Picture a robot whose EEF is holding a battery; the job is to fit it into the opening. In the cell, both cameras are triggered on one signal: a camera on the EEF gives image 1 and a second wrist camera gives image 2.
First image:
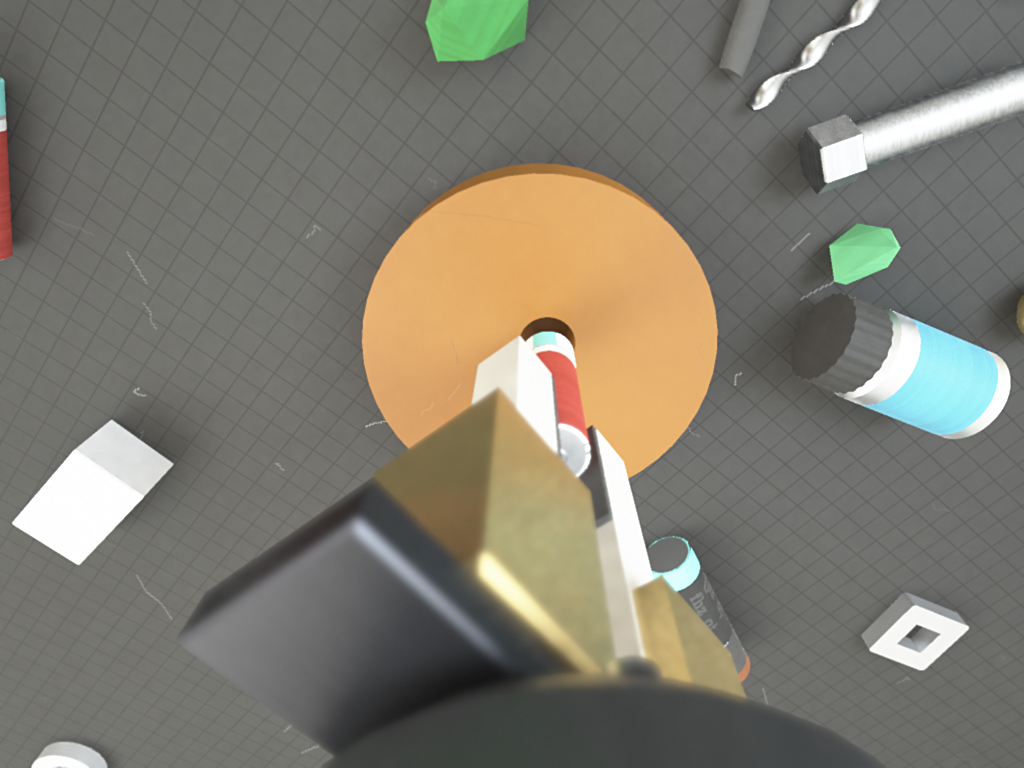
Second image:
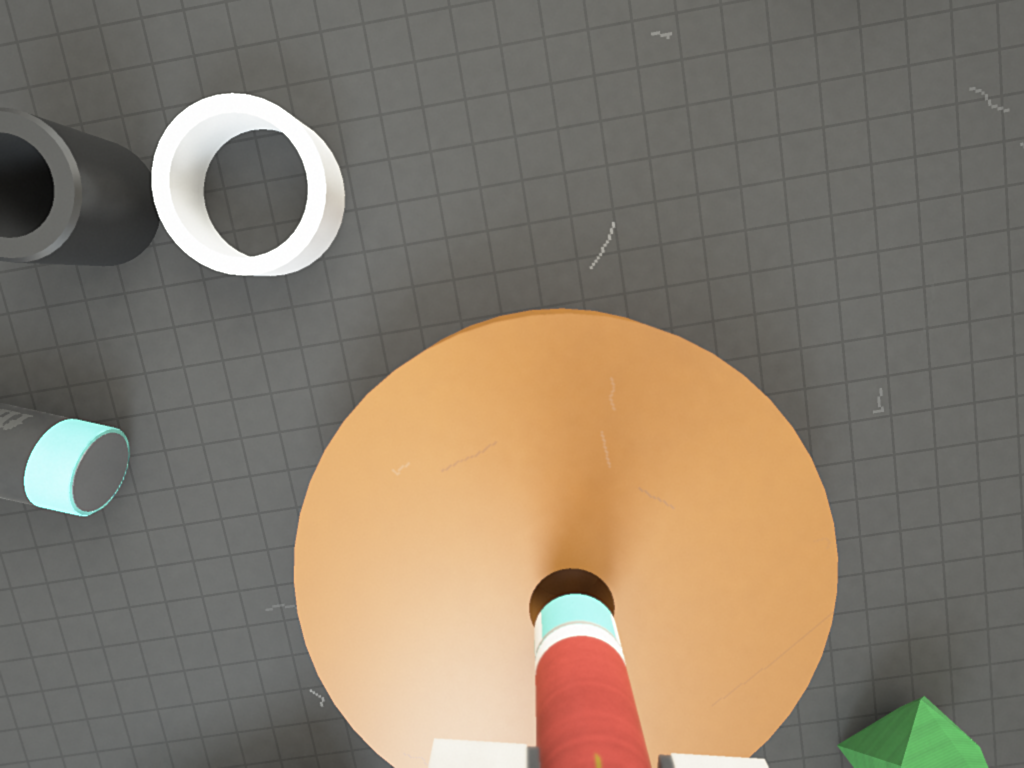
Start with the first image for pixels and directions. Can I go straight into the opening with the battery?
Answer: Yes. It's lined up and straight, so guide it straight in.
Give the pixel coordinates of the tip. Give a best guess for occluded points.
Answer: (547,355)
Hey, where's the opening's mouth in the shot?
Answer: (547,343)
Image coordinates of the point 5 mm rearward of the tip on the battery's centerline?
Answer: (547,363)
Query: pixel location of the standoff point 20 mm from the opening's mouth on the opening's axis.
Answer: (549,373)
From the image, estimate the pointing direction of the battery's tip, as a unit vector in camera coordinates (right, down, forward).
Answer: [0.02, -0.43, 0.90]
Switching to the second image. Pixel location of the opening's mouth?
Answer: (571,608)
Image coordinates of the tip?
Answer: (575,631)
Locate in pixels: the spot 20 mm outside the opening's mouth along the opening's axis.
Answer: (580,675)
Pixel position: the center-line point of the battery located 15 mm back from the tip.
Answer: (582,686)
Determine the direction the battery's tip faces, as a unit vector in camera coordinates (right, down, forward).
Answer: [0.02, -0.15, 0.99]
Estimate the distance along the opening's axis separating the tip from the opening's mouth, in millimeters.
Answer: 8.0
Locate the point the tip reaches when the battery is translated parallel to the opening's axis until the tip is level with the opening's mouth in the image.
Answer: (571,607)
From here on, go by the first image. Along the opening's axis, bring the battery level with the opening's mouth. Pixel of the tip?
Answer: (546,344)
